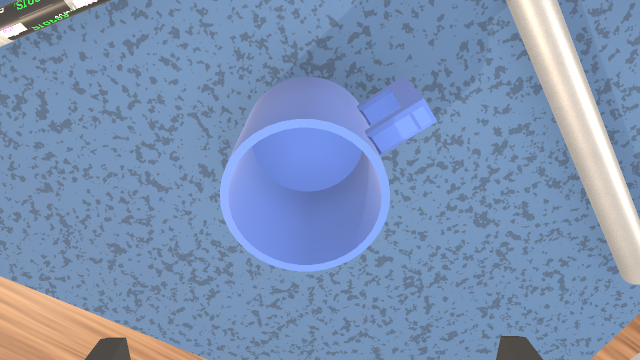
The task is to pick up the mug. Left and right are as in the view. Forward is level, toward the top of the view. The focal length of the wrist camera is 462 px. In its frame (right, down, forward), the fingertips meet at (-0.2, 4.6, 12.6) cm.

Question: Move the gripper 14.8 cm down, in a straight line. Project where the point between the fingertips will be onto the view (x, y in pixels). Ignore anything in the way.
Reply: (314, 154)

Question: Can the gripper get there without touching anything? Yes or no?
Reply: Yes

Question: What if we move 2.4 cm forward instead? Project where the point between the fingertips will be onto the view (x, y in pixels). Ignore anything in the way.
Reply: (313, 278)

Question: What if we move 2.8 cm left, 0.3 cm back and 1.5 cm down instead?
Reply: (222, 321)

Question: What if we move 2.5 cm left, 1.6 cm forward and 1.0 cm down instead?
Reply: (224, 280)

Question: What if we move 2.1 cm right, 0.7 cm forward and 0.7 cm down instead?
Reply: (390, 309)
